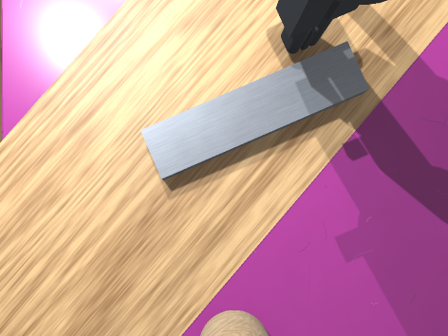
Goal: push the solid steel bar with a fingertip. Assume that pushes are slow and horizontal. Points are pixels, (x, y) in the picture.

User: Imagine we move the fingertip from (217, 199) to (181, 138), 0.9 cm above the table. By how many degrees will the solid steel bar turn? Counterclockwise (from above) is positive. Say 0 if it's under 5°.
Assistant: -18
